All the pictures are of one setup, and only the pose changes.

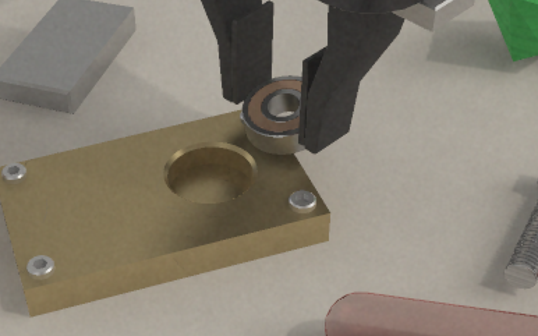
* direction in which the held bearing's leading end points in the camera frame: [0.25, 0.59, 0.76]

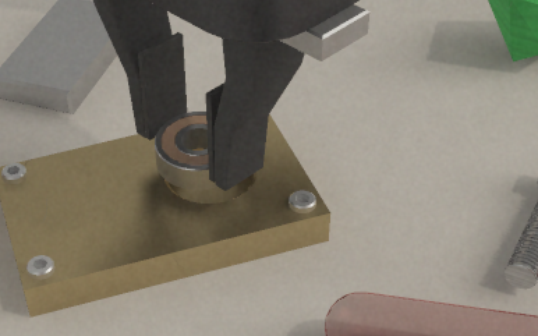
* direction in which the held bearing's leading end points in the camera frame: [0.09, 0.67, 0.74]

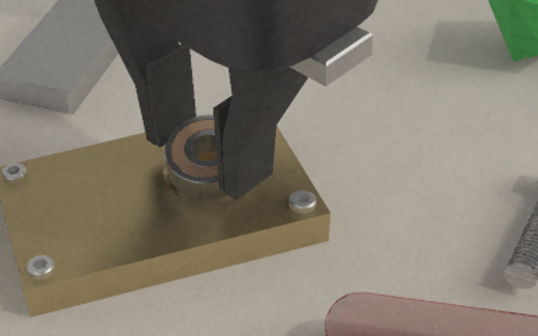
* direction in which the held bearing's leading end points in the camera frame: [0.15, 0.54, 0.83]

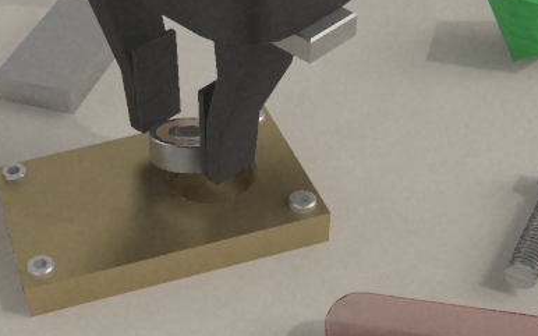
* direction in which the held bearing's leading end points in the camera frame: [0.03, 0.89, 0.45]

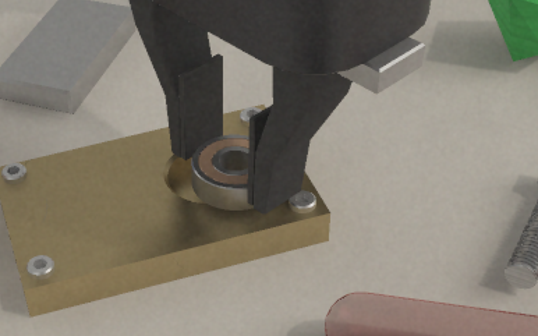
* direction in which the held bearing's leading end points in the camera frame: [0.05, 0.73, 0.68]

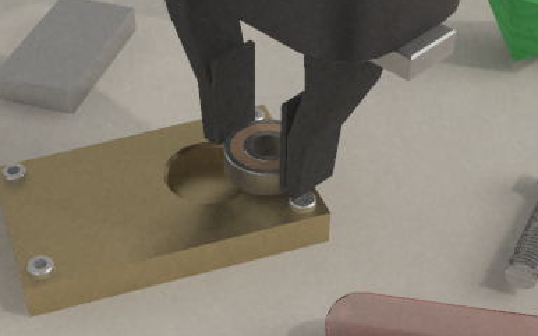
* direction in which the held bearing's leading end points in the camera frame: [0.09, 0.71, 0.70]

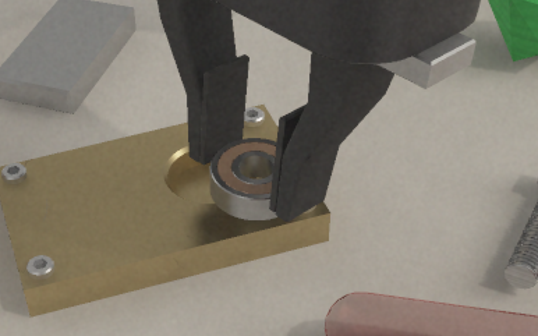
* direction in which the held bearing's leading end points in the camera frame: [0.04, 0.69, 0.73]

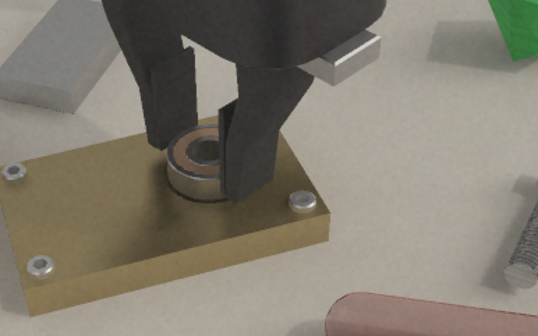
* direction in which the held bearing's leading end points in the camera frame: [0.09, 0.71, 0.70]
